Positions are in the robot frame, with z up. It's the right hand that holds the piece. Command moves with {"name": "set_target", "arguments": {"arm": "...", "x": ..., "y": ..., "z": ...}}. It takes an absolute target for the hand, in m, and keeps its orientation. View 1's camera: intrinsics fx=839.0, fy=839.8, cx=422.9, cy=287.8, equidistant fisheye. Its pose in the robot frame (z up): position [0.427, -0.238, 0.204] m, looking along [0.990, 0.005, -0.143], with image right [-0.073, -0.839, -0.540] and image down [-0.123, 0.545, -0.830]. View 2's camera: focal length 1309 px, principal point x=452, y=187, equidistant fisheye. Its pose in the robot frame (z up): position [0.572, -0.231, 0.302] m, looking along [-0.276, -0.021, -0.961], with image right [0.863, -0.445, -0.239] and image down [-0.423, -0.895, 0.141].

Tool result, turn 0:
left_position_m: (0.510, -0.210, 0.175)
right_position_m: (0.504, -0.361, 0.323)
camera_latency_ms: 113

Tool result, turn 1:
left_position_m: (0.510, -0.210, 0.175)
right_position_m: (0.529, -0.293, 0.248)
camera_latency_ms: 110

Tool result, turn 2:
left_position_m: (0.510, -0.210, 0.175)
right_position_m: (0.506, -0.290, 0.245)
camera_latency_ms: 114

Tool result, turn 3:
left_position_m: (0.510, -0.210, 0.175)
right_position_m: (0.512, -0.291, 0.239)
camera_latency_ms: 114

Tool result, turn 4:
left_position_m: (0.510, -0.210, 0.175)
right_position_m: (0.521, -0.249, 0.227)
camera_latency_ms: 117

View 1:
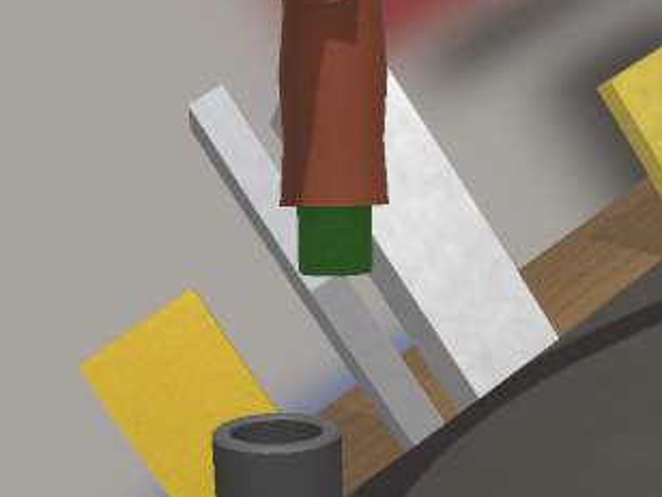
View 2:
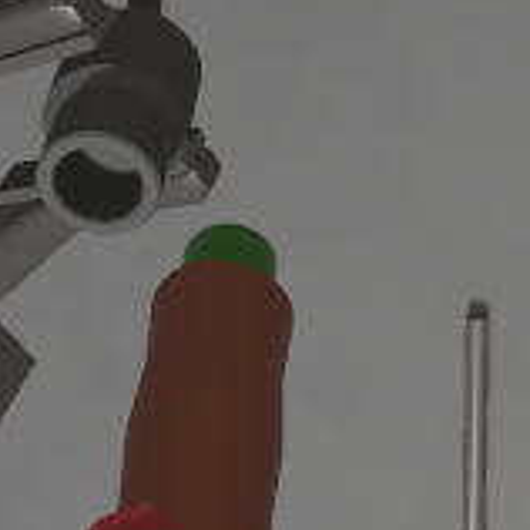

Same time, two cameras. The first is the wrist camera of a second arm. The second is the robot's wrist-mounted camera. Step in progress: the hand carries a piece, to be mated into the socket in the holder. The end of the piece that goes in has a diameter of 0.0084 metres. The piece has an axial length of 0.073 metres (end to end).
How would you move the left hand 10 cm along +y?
{"name": "set_target", "arguments": {"arm": "left", "x": 0.510, "y": -0.110, "z": 0.175}}
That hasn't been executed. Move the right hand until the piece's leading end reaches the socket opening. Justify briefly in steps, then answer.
Now at (0.521, -0.249, 0.227)
Move by (-0.014, 0.012, -0.009)
x: 0.521 - 0.014 = 0.507
y: -0.249 + 0.012 = -0.237
z: 0.227 - 0.009 = 0.218
So: {"name": "set_target", "arguments": {"arm": "right", "x": 0.507, "y": -0.237, "z": 0.218}}
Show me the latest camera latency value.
117 ms
